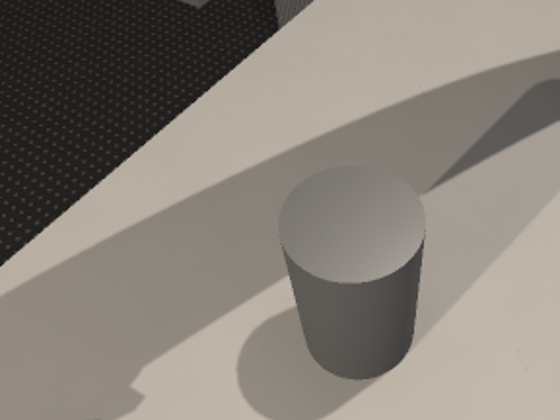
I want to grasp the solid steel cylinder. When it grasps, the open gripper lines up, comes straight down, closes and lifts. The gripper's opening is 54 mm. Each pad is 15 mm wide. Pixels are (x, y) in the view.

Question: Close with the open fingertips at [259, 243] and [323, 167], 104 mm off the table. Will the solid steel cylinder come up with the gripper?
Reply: No
